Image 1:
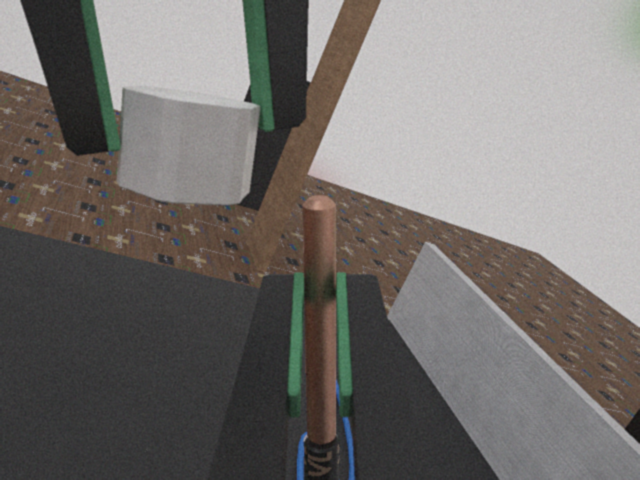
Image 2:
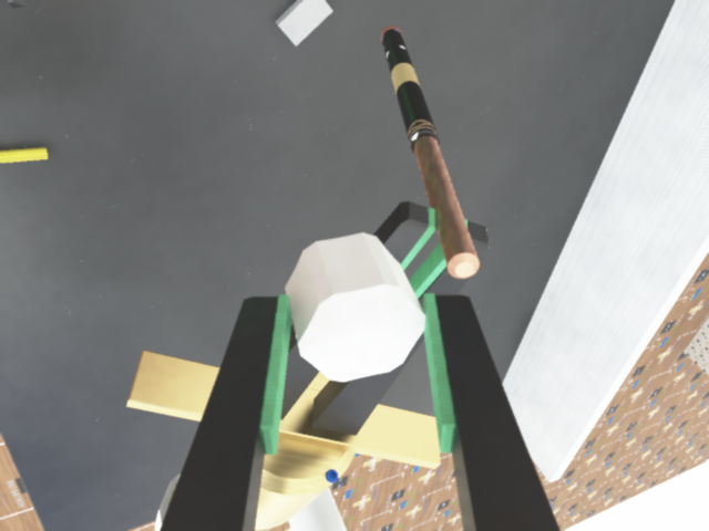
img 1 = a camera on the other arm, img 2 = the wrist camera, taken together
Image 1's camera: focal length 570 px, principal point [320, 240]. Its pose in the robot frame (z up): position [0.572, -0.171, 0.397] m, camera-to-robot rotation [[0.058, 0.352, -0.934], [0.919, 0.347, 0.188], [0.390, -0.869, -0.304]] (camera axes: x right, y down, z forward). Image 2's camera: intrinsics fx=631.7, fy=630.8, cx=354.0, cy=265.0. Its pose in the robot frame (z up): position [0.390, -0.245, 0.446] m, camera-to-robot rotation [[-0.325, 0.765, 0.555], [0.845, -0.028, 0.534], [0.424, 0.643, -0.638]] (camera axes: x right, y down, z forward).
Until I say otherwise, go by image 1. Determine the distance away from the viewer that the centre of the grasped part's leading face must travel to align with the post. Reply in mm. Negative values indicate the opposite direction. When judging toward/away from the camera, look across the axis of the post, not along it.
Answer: 5.4
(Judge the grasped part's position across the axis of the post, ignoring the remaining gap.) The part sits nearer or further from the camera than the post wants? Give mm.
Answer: Nearer, 5.4 mm.
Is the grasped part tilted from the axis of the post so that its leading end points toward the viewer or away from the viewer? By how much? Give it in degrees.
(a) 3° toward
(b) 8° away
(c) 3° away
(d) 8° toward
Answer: a
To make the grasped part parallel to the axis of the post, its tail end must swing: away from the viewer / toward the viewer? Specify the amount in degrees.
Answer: toward, 3°
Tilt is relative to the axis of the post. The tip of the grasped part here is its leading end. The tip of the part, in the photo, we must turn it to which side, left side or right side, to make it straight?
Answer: right
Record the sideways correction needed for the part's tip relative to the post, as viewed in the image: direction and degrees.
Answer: Right, 10°
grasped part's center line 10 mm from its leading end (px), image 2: [354, 311]
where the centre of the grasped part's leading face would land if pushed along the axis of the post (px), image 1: [187, 211]
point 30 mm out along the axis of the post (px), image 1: [317, 44]
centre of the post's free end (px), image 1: [319, 198]
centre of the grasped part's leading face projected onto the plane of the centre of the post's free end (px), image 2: [342, 267]
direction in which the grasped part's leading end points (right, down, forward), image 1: [-0.16, 0.95, 0.28]
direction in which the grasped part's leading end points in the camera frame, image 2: [-0.23, -0.59, 0.78]
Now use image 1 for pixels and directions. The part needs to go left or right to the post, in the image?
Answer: Right
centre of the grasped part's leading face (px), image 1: [185, 188]
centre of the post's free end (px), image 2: [464, 269]
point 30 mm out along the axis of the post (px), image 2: [496, 370]
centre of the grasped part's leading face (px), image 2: [343, 280]
